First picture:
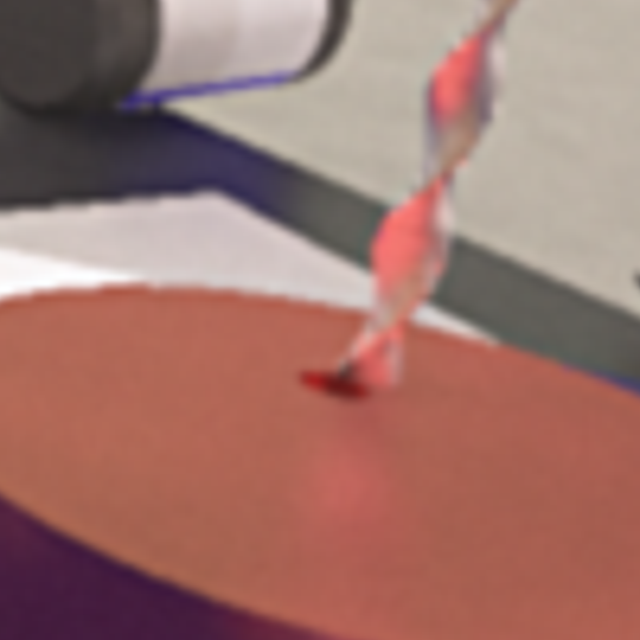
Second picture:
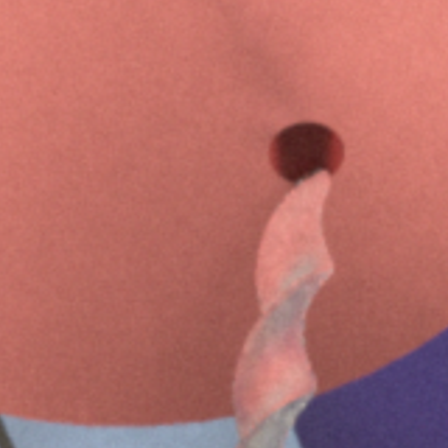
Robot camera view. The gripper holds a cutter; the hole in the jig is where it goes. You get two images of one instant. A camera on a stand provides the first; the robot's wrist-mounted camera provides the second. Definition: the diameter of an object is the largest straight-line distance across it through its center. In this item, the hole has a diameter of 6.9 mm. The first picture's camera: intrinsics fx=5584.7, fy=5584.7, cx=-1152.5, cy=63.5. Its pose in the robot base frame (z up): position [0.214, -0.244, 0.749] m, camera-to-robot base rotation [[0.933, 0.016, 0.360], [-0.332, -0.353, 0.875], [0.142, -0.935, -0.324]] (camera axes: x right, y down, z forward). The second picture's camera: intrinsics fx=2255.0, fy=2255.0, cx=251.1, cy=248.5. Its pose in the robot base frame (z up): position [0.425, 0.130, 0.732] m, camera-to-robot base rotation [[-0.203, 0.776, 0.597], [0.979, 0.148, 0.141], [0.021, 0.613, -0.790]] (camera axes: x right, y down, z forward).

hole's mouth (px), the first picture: (333, 385)
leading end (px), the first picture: (367, 377)
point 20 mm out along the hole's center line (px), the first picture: (382, 189)
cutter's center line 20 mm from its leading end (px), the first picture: (429, 195)
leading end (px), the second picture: (307, 196)
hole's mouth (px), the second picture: (306, 153)
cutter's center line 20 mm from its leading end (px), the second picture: (284, 329)
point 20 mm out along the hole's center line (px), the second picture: (316, 294)
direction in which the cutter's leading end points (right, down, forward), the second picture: [0.11, -0.57, 0.82]
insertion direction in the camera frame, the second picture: [-0.02, -0.61, 0.79]
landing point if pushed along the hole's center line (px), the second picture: (307, 194)
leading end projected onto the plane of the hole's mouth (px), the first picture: (366, 380)
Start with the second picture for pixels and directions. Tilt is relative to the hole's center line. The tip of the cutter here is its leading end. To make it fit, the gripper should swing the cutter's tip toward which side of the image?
Left
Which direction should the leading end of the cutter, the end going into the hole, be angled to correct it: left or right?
left
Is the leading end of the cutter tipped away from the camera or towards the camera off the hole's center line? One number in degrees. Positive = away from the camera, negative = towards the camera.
+4
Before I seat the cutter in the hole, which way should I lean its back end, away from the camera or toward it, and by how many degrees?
Away from the camera, by 4 degrees.
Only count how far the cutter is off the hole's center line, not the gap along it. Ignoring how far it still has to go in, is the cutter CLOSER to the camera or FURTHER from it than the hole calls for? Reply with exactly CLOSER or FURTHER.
FURTHER
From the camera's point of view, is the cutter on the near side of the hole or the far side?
The far side.
